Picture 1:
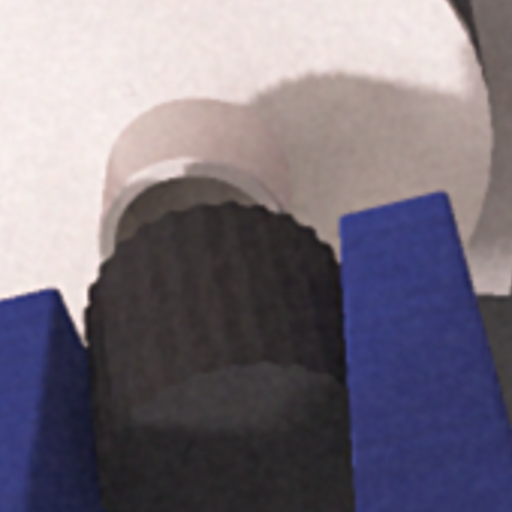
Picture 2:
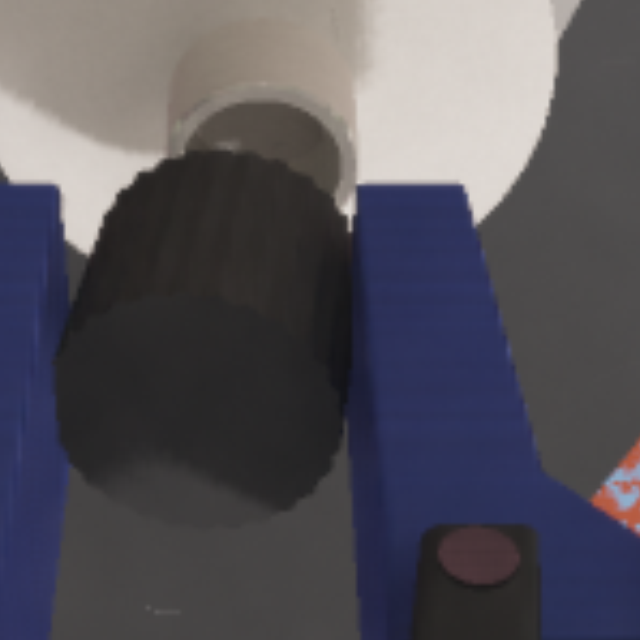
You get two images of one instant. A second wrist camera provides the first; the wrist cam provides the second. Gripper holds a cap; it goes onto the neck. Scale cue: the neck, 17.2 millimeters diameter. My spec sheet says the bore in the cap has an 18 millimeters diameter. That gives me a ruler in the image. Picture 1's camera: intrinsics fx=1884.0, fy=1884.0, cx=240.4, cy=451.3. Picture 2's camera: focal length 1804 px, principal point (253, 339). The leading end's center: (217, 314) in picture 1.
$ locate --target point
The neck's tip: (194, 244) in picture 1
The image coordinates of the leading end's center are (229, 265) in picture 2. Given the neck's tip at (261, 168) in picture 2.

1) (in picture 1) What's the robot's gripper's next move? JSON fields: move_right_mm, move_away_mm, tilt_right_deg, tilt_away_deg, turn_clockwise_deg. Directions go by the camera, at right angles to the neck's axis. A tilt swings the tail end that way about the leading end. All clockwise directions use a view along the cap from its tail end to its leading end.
{"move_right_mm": -2.2, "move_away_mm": 1.6, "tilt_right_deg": -8, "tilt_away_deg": -2, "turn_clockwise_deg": 0}

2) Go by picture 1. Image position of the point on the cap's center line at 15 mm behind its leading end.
(239, 432)

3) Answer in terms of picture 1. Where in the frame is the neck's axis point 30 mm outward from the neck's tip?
(182, 459)

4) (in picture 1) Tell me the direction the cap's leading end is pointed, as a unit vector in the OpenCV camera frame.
[-0.12, -0.66, 0.74]

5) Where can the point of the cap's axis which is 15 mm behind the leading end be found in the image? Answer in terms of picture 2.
(203, 373)

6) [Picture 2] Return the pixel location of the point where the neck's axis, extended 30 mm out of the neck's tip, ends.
(260, 398)

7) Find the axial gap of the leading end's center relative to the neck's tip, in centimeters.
1.28

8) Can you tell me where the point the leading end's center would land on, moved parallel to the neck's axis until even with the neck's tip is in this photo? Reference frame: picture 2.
(231, 175)

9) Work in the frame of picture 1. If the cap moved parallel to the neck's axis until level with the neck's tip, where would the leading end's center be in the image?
(220, 230)

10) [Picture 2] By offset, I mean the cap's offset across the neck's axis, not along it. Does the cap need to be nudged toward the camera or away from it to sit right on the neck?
Toward it
